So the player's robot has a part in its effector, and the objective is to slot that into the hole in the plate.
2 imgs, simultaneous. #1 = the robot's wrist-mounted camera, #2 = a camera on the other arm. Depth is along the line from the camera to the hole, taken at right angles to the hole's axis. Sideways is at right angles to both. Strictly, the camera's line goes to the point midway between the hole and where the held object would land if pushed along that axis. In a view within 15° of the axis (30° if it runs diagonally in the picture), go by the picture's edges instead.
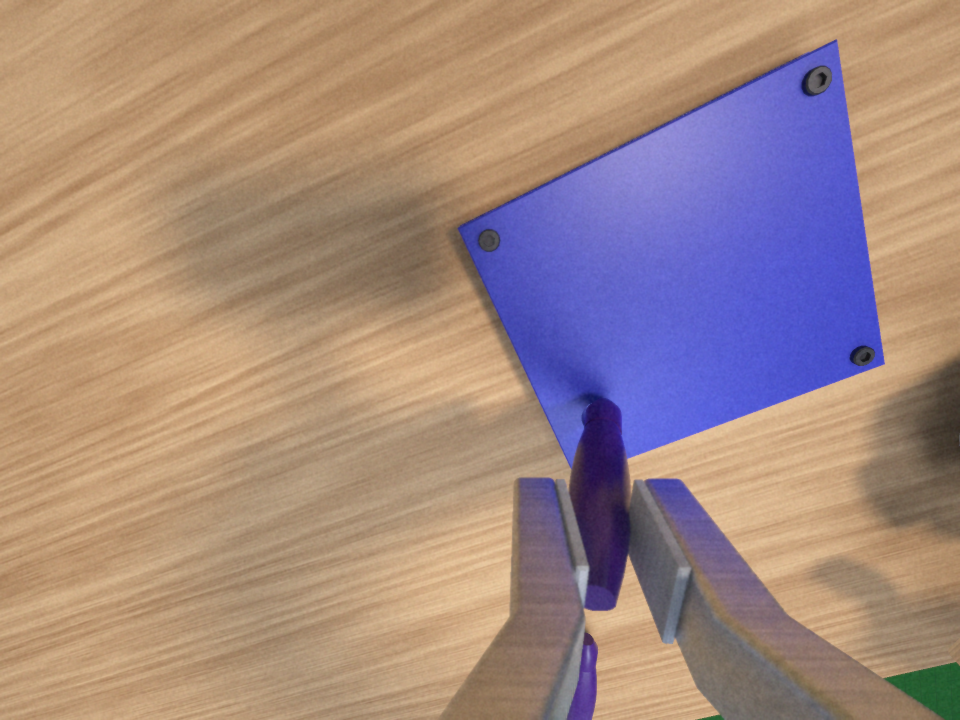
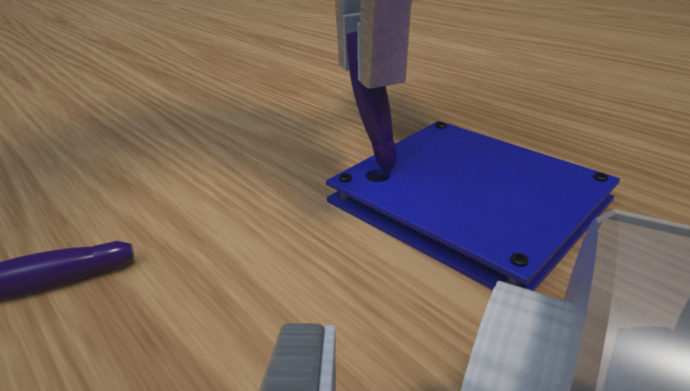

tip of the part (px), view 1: (603, 405)
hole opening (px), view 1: (600, 416)
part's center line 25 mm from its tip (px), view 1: (600, 473)
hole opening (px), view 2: (377, 175)
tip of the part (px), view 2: (388, 167)
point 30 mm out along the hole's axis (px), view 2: (378, 103)
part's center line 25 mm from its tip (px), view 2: (373, 106)
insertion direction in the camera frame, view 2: [0.03, 0.84, 0.54]
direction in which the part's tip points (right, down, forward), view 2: [0.26, 0.90, 0.36]
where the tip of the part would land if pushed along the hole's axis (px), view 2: (388, 173)
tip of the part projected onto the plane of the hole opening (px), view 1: (601, 401)

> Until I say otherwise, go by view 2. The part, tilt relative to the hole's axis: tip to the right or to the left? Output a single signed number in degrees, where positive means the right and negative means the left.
14

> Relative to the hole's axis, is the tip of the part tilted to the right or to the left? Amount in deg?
14 degrees right

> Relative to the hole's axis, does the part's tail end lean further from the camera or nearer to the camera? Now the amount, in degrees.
10 degrees further

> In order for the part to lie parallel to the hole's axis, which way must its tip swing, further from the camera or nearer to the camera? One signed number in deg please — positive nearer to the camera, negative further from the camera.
-10

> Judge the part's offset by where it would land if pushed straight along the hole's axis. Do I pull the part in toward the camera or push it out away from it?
Pull it in toward the camera, 2 mm.

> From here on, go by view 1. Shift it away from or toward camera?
Away

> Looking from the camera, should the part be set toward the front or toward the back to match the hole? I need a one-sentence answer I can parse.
It should be set toward the back.

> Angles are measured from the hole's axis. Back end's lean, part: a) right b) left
b

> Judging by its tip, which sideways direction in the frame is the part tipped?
Right
